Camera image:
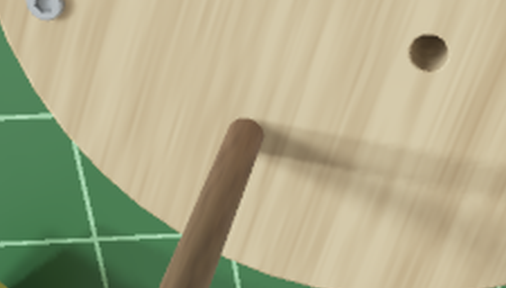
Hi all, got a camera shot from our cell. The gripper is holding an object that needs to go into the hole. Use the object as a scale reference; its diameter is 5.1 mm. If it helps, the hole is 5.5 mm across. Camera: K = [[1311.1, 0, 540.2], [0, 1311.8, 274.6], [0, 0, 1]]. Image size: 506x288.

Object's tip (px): (245, 134)
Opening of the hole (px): (429, 53)
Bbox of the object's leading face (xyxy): [227, 117, 263, 150]
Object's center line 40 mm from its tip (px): (193, 265)
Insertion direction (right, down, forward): [-0.04, -0.48, 0.88]
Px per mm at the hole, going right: 7.2
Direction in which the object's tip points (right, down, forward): [-0.04, -0.48, 0.88]
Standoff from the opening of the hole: 0.1 mm
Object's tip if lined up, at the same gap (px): (429, 54)
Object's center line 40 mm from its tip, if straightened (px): (193, 265)
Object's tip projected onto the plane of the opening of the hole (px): (245, 134)
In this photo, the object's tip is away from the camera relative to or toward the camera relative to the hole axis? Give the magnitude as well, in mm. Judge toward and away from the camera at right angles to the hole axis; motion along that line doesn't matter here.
Away, 19.2 mm
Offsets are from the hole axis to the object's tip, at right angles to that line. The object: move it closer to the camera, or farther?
Closer
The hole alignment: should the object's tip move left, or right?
Right
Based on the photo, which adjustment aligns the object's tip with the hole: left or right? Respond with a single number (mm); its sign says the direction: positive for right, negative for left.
22.0
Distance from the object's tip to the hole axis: 29.2 mm
